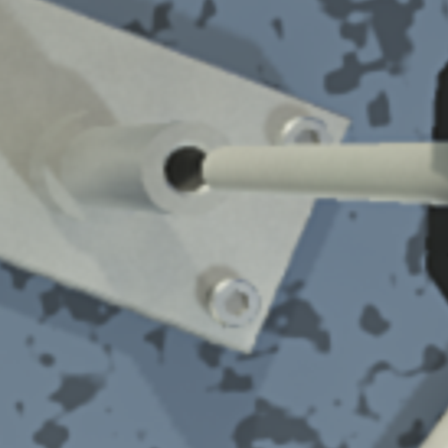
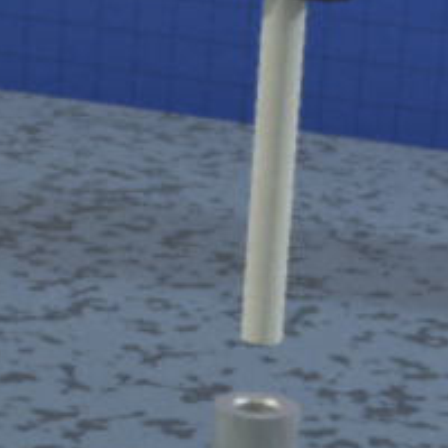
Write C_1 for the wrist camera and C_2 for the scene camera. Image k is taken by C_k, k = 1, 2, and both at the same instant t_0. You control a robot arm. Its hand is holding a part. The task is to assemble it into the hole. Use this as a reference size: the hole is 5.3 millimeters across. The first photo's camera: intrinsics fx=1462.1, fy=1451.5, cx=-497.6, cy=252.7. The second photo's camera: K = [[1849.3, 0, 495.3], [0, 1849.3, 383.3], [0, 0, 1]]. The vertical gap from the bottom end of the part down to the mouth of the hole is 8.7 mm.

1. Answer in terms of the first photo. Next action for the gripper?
It's lined up and straight, so slide it straight in.

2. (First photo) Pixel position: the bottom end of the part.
[225, 169]

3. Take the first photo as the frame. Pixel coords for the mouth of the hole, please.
[189, 169]

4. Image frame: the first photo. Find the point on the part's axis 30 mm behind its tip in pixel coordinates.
[389, 172]

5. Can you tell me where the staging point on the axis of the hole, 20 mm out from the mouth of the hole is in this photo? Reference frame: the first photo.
[279, 170]

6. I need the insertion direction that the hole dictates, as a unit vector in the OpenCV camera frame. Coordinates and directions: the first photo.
[0.03, -0.07, 1.00]

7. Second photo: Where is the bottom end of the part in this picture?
[261, 338]

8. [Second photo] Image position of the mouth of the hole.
[256, 405]

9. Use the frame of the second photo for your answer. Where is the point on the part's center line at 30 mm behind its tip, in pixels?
[278, 97]

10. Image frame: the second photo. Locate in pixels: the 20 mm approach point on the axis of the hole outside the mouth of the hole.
[267, 249]

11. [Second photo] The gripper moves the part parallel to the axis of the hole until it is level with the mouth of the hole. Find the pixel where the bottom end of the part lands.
[256, 405]

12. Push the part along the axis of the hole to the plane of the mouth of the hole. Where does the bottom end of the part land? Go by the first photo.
[189, 169]

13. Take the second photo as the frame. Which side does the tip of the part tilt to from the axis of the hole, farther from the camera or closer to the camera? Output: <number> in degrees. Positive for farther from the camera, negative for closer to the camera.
0
